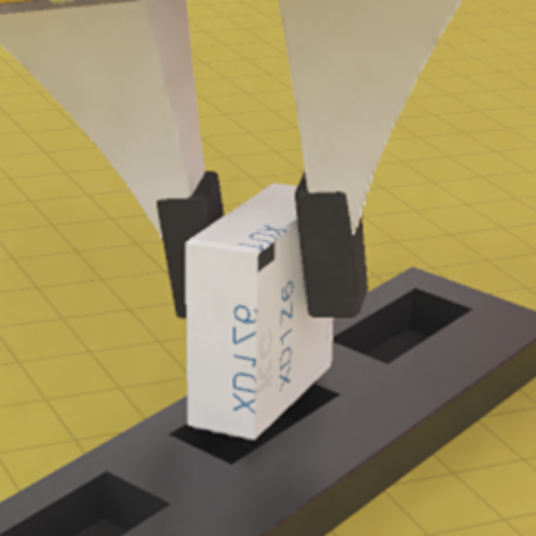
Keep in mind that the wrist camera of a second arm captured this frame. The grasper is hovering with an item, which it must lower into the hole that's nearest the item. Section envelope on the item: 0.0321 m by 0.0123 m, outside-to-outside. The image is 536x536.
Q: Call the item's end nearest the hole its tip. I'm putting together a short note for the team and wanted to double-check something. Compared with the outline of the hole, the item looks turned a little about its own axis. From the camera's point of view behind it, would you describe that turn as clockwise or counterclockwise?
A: Counterclockwise
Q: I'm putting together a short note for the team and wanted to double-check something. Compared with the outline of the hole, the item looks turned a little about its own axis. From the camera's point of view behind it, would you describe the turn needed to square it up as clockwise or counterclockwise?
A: Clockwise
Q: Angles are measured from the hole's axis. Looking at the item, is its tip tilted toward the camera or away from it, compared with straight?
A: toward
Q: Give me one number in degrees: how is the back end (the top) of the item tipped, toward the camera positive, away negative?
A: -4°
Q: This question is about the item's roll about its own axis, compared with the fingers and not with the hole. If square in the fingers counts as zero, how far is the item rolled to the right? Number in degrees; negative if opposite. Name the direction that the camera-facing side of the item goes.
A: -11
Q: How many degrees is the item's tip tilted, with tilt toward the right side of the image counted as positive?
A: 6°
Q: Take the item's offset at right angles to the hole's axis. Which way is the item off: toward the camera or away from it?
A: Away from the camera, 4.2 mm.
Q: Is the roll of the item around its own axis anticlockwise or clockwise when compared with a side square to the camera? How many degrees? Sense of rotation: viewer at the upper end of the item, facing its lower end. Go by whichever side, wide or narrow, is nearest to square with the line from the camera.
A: 24° clockwise
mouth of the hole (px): (257, 413)
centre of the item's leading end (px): (262, 397)
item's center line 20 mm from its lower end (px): (263, 288)
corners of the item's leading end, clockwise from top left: (193, 426), (270, 358), (326, 369), (253, 439)
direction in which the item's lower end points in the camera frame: [0.05, 0.86, 0.51]
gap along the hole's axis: 1.1 mm
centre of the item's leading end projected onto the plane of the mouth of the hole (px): (261, 402)
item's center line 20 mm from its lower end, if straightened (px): (277, 292)
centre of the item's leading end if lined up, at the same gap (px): (257, 408)
